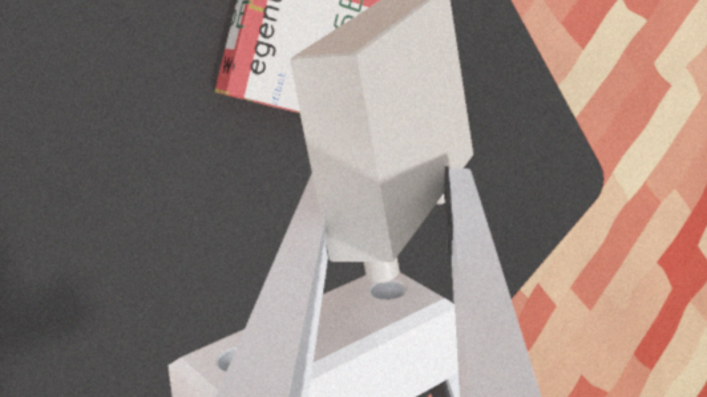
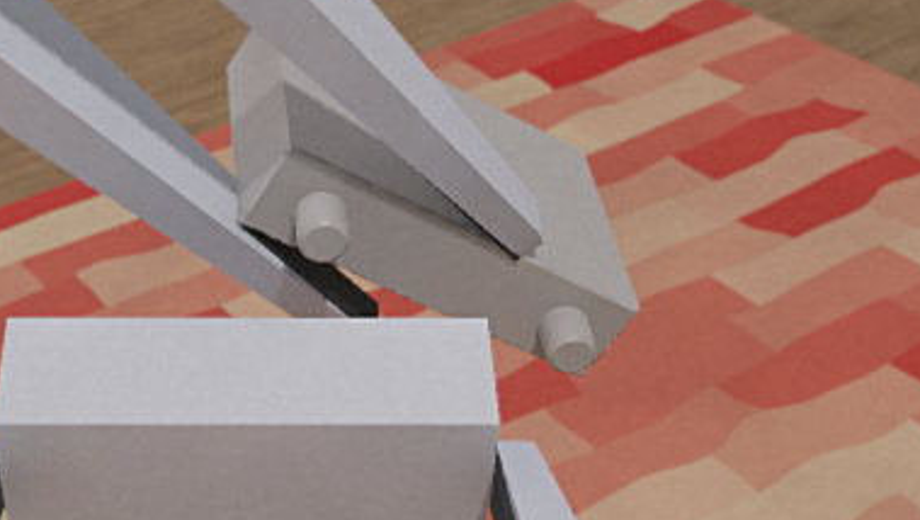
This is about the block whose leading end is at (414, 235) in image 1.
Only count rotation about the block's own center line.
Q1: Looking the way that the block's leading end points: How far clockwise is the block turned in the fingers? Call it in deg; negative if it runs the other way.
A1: 19.2
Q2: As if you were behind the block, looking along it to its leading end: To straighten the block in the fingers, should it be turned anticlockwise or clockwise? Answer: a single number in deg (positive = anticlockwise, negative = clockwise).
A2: 19.2
